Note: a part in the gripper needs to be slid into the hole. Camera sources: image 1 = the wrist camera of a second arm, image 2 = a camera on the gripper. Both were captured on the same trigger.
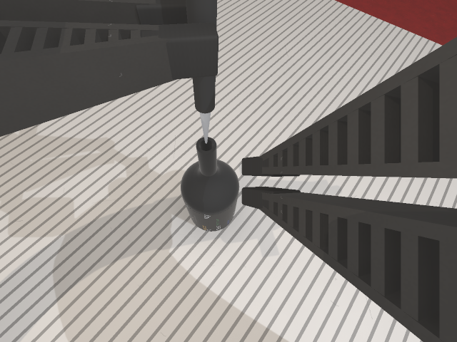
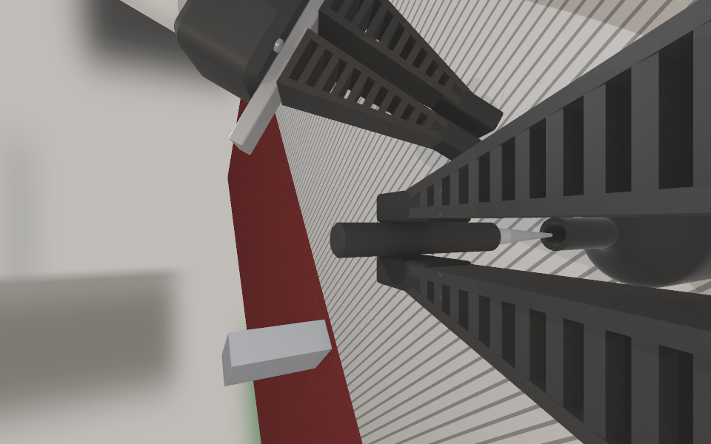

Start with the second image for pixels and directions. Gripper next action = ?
Tilt the part's back end 2° closer to the camera, pivoting on its tip. Then guide it straight in.

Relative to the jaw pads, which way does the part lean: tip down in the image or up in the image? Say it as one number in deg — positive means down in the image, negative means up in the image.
0
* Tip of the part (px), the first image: [206, 142]
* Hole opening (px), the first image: [206, 145]
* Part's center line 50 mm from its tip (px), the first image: [204, 83]
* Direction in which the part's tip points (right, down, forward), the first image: [-0.07, 0.46, 0.88]
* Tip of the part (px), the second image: [550, 235]
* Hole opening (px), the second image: [554, 234]
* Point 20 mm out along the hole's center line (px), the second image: [523, 234]
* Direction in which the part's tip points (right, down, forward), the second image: [0.90, 0.00, 0.43]
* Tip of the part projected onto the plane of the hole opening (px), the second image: [554, 235]
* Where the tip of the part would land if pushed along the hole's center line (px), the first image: [206, 144]
